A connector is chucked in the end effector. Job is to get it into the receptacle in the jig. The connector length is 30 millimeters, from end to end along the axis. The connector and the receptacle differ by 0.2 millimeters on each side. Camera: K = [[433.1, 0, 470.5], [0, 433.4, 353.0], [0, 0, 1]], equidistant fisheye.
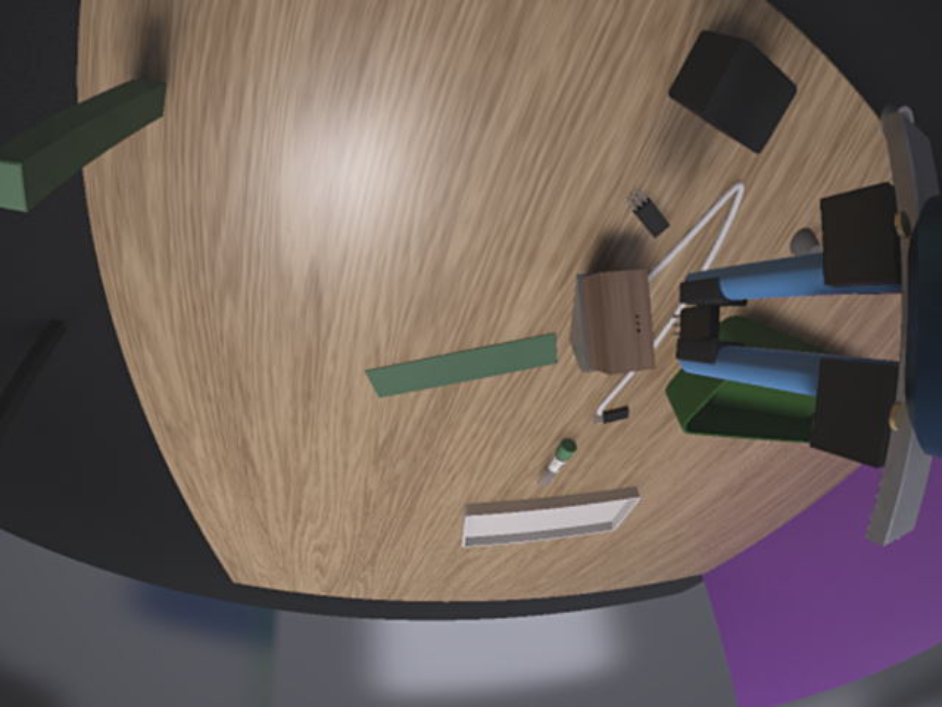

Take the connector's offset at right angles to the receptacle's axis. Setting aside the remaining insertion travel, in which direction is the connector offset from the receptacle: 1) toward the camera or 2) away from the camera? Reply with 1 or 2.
1
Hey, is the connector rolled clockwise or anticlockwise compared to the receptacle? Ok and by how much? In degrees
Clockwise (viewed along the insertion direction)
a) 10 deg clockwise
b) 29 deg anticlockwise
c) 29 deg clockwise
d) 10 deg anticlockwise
a
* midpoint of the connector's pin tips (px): (673, 325)
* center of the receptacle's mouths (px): (638, 323)
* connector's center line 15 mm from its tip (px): (692, 323)
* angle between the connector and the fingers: 6 deg
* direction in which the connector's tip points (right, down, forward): [-0.05, -0.02, 1.00]
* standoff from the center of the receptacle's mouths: 42.4 mm
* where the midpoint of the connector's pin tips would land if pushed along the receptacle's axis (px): (632, 323)
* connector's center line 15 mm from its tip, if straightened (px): (692, 326)
